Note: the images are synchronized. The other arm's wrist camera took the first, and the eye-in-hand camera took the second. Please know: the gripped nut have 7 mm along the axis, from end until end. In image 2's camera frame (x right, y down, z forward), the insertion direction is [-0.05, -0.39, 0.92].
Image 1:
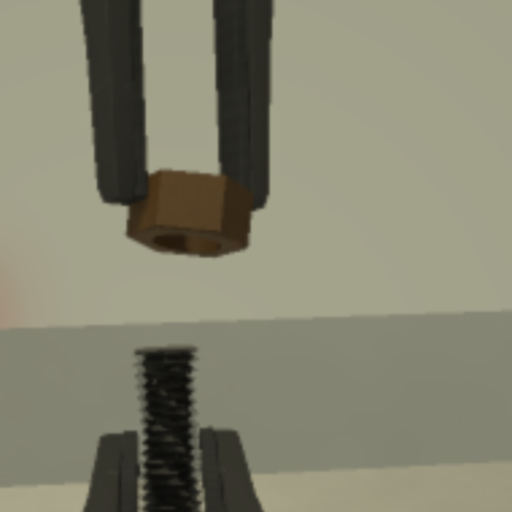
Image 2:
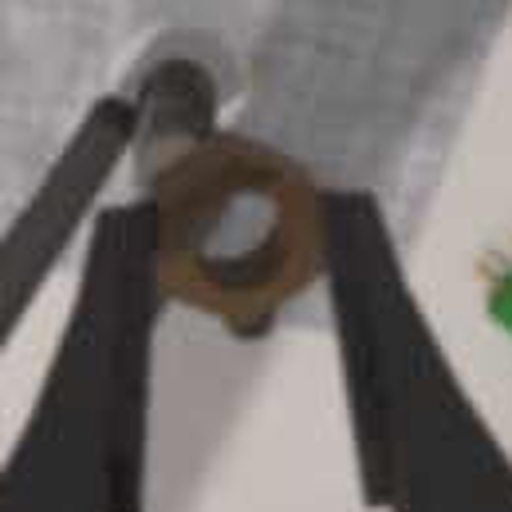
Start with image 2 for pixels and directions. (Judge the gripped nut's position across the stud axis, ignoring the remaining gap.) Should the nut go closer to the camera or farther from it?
Farther
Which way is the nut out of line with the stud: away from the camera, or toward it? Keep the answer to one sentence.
It is out of line toward the camera.
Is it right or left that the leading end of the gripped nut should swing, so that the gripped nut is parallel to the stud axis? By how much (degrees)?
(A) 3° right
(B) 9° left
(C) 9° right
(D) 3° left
C
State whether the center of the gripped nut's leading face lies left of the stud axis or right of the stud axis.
right
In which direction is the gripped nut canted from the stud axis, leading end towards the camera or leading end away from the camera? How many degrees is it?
away, 1°
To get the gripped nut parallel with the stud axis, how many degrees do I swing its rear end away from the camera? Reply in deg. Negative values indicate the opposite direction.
+1
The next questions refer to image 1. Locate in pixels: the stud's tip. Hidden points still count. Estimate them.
[165, 348]
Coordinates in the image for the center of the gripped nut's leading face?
[186, 243]
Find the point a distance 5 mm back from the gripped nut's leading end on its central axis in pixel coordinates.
[190, 202]
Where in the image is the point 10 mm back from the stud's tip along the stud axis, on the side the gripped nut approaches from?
[162, 261]
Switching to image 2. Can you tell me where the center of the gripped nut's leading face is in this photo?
[226, 210]
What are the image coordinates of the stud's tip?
[175, 175]
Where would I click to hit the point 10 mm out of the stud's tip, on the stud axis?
[174, 220]
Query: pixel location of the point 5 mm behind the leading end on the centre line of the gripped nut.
[238, 234]
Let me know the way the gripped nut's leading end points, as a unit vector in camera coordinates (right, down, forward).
[-0.21, -0.38, 0.90]
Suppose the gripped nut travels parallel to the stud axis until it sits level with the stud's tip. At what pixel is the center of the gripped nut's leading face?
[224, 155]
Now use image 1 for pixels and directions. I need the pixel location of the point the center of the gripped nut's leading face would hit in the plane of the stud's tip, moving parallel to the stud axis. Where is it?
[190, 348]
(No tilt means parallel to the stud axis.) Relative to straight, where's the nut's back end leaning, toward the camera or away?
It's leaning away from the camera.
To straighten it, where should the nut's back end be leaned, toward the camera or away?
It should be leaned toward the camera.
